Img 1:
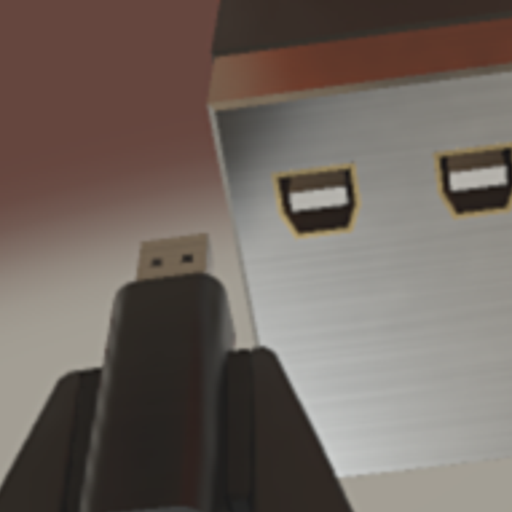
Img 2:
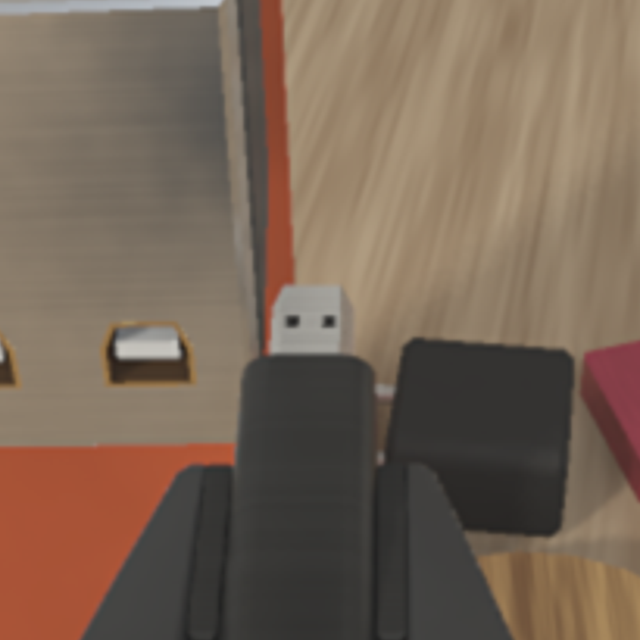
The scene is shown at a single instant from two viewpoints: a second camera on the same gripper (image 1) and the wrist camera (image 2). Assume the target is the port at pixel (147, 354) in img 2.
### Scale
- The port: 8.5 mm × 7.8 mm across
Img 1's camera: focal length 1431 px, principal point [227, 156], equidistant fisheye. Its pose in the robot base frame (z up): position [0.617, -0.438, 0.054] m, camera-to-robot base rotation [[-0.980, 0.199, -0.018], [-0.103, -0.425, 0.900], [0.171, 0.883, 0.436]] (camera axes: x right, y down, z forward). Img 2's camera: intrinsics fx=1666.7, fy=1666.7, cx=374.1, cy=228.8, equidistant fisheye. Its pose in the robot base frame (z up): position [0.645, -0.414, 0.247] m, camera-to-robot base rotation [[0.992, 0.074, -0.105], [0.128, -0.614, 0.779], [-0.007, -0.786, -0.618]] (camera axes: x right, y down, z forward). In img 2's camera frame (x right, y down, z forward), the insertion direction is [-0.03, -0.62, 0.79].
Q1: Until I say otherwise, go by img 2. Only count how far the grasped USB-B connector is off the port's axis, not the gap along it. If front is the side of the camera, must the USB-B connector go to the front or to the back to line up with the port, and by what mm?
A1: To the back, 7.3 mm.
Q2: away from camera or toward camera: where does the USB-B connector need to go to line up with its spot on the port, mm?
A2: away from camera, 7.3 mm
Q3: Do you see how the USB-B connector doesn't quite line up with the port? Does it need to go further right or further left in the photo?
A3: It needs to go further left.
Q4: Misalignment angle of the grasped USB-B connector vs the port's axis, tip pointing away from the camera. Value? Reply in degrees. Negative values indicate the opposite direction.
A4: -0.4
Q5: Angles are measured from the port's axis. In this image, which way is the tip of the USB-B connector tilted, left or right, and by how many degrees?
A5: Right, 2.0 degrees
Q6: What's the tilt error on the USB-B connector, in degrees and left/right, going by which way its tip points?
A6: 2.0° right
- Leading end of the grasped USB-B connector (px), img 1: [180, 262]
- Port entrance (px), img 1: [318, 202]
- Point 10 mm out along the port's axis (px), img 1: [318, 246]
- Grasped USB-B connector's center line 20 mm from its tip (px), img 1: [171, 358]
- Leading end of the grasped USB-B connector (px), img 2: [313, 311]
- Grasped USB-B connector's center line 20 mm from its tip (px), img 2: [307, 456]
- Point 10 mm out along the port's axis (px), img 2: [140, 423]
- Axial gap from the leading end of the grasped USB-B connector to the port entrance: 0.3 mm
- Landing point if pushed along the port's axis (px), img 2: [313, 309]
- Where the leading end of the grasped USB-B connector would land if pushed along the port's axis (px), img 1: [180, 261]
